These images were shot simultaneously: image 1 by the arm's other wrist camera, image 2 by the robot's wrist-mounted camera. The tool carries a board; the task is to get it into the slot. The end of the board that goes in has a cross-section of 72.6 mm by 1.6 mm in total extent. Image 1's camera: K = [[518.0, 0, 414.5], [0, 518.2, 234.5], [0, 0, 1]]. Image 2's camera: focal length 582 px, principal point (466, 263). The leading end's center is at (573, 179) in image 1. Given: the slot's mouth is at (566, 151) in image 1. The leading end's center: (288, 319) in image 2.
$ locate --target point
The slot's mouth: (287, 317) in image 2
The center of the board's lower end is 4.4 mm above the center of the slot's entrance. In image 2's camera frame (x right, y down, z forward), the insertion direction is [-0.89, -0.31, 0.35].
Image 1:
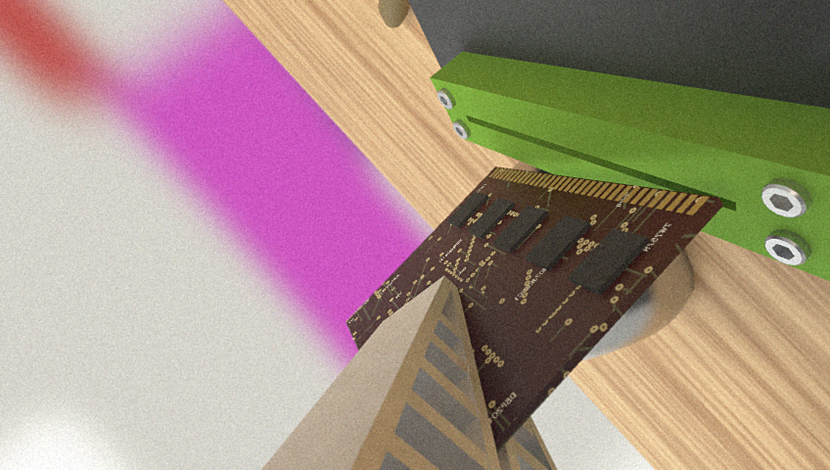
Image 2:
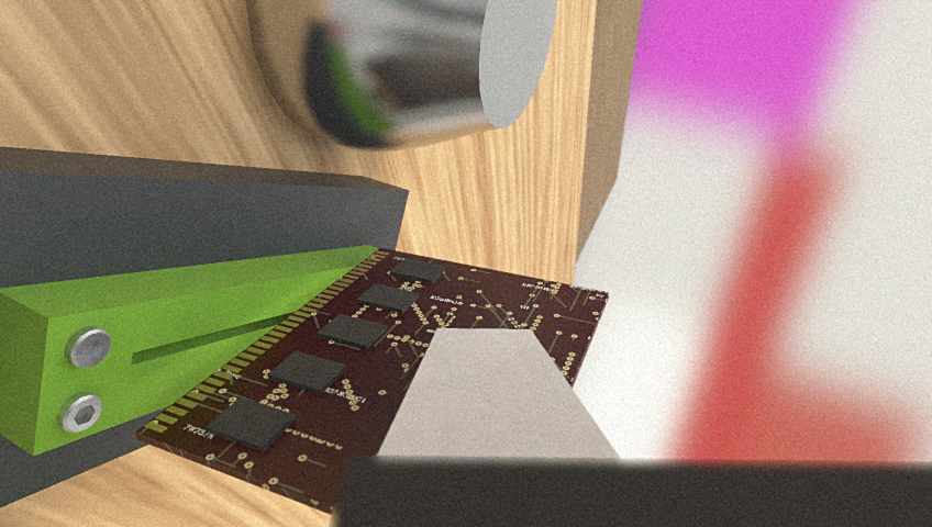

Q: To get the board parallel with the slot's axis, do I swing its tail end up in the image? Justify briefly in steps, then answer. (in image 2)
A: Leading end at (288, 319)
20 mm back along its center line: (374, 341)
If it were straight, that would be at (370, 355)
The difference has a component of 13.9 px up in the image
At about 5.34 px/mm, that's 13.9 / 5.34 = 2.6 mm
Its tail end leans asin(2.6 / 20) = 7° that way, so its leading end points down in the image
Final answer: No

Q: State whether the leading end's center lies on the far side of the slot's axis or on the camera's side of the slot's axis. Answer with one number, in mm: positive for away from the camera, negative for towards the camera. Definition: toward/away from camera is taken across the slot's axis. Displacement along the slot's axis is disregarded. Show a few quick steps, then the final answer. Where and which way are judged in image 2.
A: Image 2: leading end at (288, 319), slot at (287, 317)
Image 1: leading end at (573, 179), slot at (566, 151)
Let g be the gap along the axis, d the offset away from image 2's camera, and s the offset downward in image 2
s ≈ 0.2 mm
In image 2 it looks 0.3 mm out along the axis: 0.83 g + 0.56 d = 0.3
In image 1 it looks 5.3 mm across the axis (down is positive): -0.92 d - 0.4 s = 5.3
Solving: g = 4.3 mm, d = -5.8 mm
Final answer: -5.8

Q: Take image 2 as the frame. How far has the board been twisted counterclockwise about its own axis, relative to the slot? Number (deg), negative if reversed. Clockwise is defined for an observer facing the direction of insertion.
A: 18
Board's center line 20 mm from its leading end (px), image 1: (507, 249)
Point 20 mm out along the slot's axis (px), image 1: (499, 211)
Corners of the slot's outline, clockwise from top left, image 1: (467, 115), (729, 200), (730, 209), (471, 122)
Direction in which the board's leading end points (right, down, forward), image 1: [0.69, -0.72, 0.07]
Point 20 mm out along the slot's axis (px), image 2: (364, 351)
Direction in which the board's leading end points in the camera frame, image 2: [-0.92, -0.18, 0.34]
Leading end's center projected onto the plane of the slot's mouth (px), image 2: (272, 312)
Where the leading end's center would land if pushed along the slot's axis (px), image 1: (588, 165)

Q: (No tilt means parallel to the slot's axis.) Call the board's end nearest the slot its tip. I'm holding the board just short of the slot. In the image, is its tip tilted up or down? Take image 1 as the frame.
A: Up
